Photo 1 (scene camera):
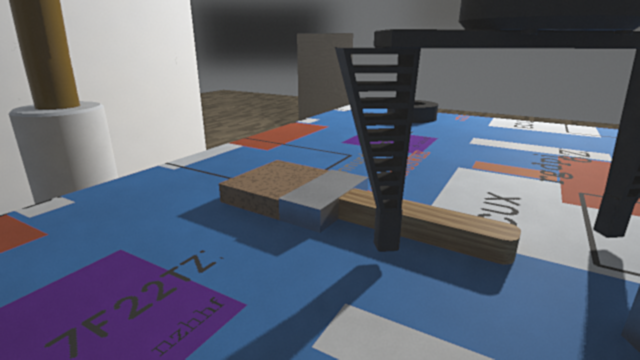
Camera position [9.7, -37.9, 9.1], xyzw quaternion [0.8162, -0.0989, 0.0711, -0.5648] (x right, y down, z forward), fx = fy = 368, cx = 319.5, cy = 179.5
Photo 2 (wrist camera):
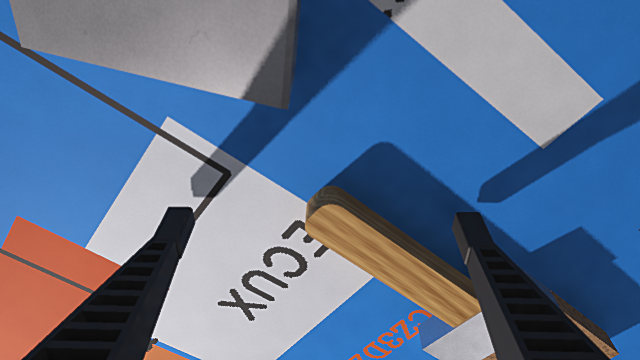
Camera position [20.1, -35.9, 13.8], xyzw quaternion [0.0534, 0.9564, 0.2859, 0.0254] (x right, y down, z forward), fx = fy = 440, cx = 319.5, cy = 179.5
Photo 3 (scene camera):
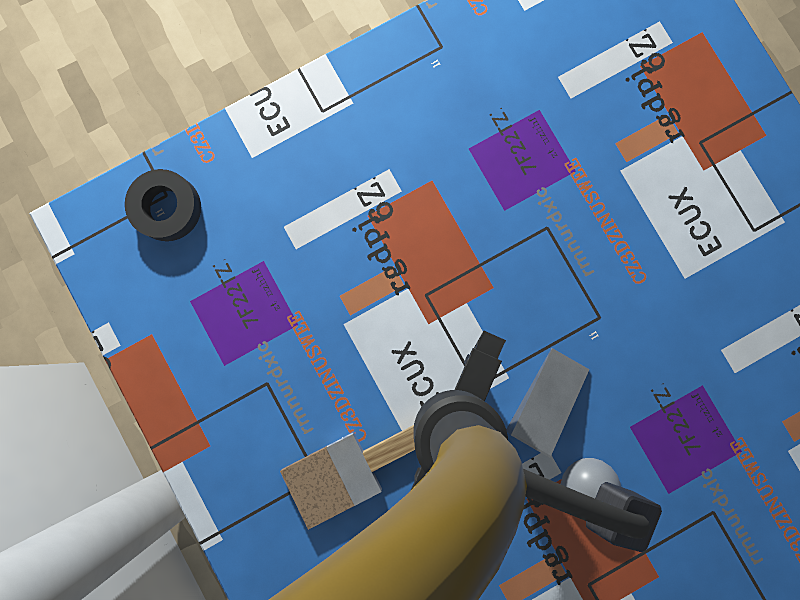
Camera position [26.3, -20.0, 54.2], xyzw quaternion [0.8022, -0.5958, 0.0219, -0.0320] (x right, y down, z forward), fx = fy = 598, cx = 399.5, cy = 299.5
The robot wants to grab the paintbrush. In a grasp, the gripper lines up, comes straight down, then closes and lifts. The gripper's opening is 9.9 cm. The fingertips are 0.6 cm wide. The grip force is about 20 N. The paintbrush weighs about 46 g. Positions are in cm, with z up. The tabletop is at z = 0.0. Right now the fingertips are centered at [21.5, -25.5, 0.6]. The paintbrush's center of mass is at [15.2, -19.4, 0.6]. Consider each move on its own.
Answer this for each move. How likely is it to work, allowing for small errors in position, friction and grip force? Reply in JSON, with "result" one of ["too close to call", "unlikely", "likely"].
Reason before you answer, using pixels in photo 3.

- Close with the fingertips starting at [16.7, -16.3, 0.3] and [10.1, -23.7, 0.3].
Open fingertips: [331, 438] and [389, 536]
Their height above the table: 0.3 cm
Way in: clear.
The fingers overlap it by 1.0 cm from their tips.
Width at the pads: 5.5 cm
Once gripped, the pads press on it head-on.
Weight: about 46 g
Center of mass: [358, 466], 0.9 cm horizontally from the middle of where it's gripped
The pads can hold that.
Answer: {"result": "likely"}

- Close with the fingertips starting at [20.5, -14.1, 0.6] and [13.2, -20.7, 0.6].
Open fingertips: [319, 389] and [366, 492]
Their height above the table: 0.6 cm
Way in: a finger hits the paintbrush at [362, 497].
Answer: {"result": "unlikely"}
